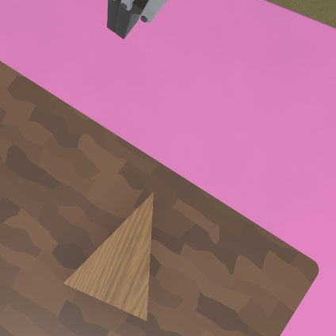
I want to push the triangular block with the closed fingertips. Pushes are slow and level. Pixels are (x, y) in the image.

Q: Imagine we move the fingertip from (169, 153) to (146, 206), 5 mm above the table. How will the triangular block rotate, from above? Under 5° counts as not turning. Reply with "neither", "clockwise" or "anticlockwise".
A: neither
